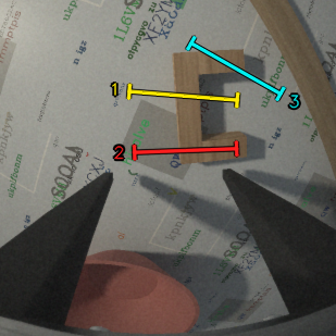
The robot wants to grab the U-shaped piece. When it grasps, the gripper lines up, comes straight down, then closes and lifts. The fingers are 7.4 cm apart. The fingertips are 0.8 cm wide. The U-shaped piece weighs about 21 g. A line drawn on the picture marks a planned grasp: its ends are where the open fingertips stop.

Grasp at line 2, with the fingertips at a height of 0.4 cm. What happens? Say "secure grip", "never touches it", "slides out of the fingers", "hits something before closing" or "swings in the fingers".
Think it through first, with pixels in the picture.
Open fingertips: (134, 152) and (236, 148)
Way in: a finger hits the U-shaped piece at (246, 150).
Answer: hits something before closing
